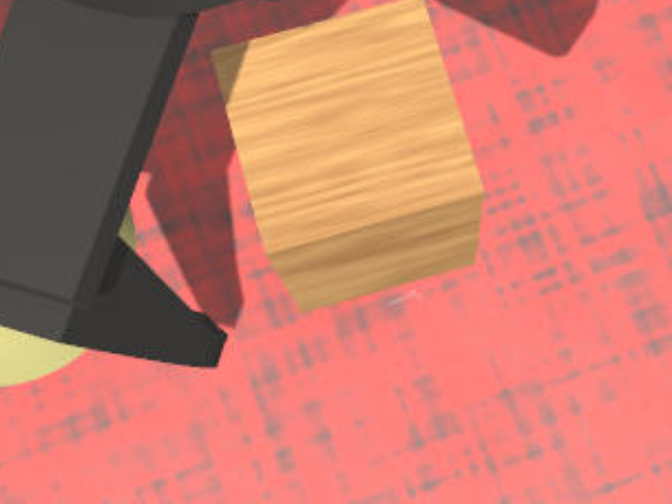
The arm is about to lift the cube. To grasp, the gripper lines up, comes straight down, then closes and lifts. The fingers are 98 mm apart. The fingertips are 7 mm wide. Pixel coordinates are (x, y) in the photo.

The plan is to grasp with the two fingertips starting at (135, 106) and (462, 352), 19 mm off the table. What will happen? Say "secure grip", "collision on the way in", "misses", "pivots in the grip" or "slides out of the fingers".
slides out of the fingers
